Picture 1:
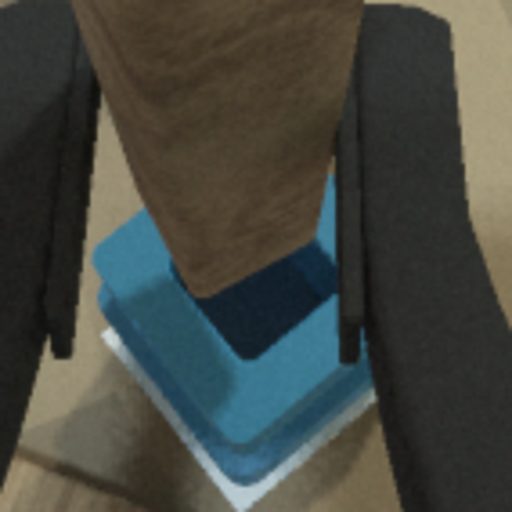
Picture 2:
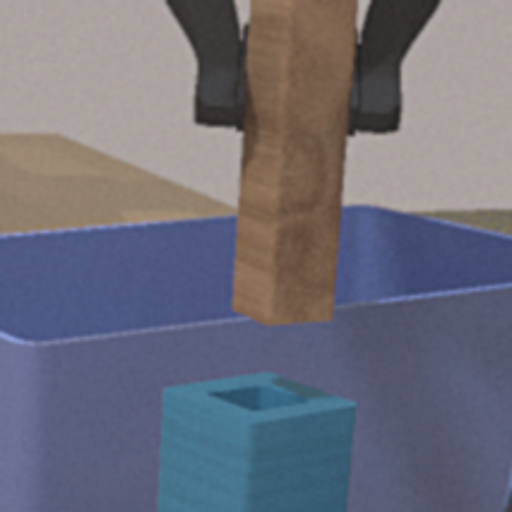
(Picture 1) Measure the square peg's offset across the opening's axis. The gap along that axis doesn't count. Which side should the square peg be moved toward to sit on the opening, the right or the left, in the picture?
right

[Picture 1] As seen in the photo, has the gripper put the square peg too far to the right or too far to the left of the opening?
It has put it too far to the left.

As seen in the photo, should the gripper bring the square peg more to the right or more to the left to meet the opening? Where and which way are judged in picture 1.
It should bring it more to the right.

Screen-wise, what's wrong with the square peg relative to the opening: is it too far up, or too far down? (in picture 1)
It's too far up on the screen.

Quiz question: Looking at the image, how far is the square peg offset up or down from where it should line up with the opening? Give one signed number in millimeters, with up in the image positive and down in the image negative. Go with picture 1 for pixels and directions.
+3.4 mm

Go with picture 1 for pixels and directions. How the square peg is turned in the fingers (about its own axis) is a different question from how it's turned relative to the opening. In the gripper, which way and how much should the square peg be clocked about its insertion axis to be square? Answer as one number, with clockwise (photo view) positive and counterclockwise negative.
29°

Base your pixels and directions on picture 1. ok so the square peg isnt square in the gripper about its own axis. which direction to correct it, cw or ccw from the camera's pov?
cw

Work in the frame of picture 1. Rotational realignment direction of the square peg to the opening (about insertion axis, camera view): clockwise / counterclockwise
counterclockwise
